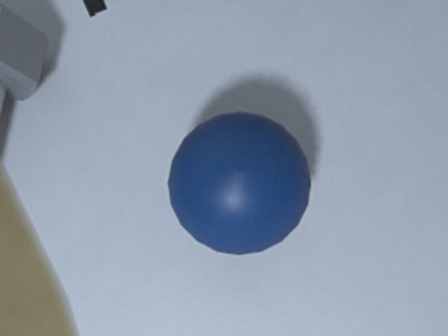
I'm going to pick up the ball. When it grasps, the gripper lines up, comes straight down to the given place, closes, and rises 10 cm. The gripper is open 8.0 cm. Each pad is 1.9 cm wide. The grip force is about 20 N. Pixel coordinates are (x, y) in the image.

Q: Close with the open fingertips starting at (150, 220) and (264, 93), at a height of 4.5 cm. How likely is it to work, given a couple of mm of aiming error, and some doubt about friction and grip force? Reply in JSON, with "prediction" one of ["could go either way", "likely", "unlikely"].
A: {"prediction": "could go either way"}
